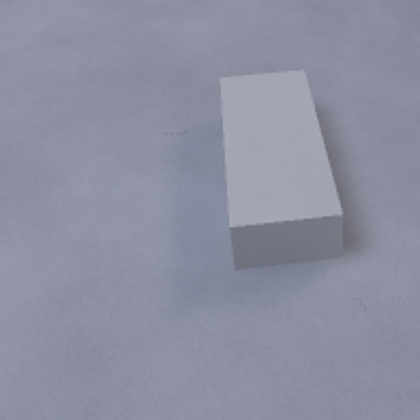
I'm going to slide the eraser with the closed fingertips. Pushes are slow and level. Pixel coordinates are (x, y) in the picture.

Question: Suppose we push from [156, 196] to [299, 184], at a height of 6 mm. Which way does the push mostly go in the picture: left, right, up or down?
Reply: right

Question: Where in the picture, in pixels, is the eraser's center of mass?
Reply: [274, 157]

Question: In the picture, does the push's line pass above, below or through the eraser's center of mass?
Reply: Below it

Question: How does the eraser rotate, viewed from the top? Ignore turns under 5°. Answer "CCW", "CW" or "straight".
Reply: CCW
